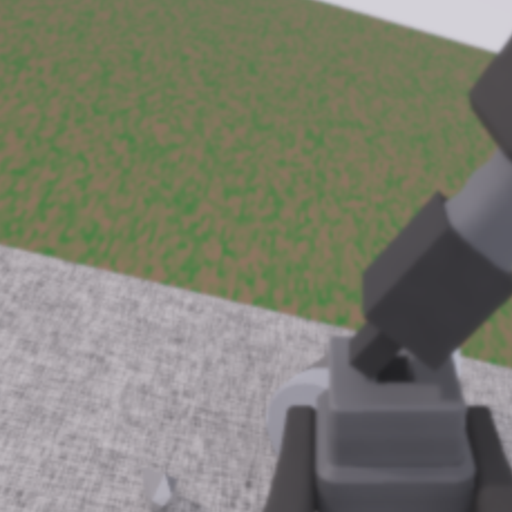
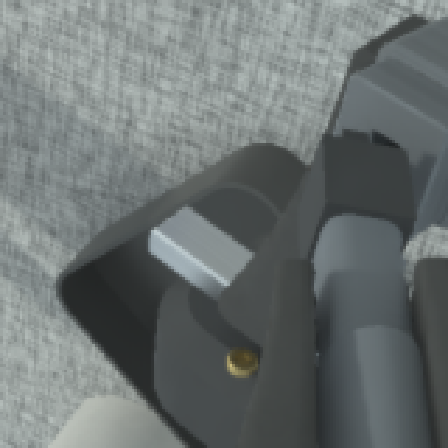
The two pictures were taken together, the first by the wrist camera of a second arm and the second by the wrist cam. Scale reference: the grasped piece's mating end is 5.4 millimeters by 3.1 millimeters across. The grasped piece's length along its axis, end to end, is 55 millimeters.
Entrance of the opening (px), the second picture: (379, 160)
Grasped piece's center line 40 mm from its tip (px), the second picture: (369, 403)
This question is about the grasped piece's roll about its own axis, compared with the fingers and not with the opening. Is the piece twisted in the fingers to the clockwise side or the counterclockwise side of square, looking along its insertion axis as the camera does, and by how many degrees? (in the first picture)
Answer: the clockwise side, 14.7 degrees
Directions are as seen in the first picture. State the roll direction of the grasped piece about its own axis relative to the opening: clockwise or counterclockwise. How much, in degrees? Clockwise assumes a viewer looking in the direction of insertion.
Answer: Clockwise, 1.7°
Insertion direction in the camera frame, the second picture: [0.61, -0.40, 0.69]
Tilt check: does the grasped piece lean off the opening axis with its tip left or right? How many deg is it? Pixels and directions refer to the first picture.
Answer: Left, 39.3°
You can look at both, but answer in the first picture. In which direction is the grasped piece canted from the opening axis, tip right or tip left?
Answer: Left
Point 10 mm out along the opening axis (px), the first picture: (396, 284)
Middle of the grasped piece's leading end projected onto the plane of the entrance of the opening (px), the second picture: (354, 145)
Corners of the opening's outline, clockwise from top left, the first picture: (374, 354), (408, 354), (413, 382), (377, 382)
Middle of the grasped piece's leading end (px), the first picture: (359, 360)
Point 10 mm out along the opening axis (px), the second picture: (328, 190)
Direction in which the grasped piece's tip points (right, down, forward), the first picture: [-0.63, 0.66, 0.41]
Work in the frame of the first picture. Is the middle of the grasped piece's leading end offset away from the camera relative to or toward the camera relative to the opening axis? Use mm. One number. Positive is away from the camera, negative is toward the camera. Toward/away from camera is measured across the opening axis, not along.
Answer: -0.3
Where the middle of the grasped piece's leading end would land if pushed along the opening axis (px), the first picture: (359, 368)
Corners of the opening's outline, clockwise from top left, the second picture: (373, 130), (400, 146), (385, 189), (359, 173)
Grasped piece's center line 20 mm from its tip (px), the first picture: (488, 226)
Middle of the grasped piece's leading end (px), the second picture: (348, 147)
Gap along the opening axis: 1.0 mm
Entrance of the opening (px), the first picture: (393, 368)
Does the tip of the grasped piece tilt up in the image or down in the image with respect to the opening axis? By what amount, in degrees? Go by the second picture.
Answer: Up, 32.0°
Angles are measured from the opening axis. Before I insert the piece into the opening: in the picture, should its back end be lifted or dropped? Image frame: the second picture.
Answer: Lifted
